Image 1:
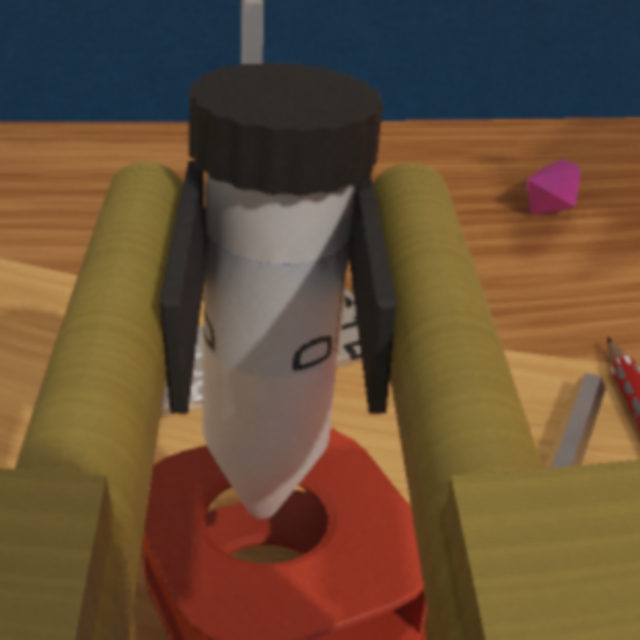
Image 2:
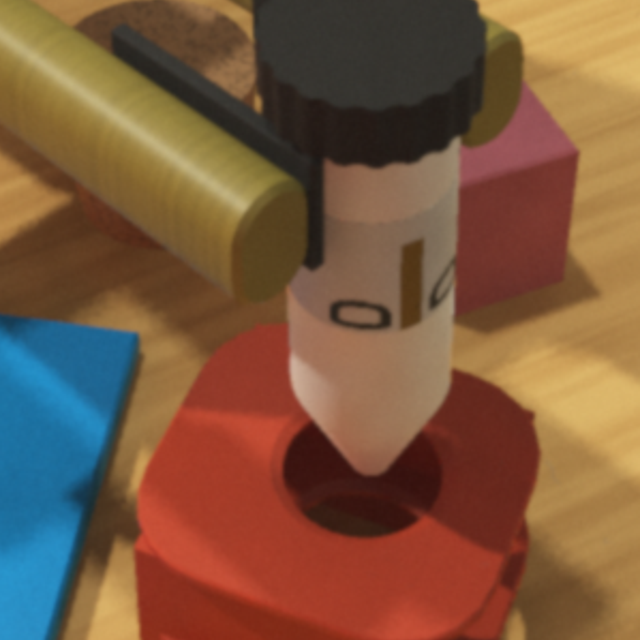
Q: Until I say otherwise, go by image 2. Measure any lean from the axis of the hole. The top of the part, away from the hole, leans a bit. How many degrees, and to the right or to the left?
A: 2° to the left
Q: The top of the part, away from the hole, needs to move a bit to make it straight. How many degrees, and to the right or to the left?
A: 2° to the right
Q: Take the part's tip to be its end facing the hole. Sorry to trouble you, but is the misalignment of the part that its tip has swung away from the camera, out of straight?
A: Yes
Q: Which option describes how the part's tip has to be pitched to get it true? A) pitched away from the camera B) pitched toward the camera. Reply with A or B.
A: B
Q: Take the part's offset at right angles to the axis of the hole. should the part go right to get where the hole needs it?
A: no
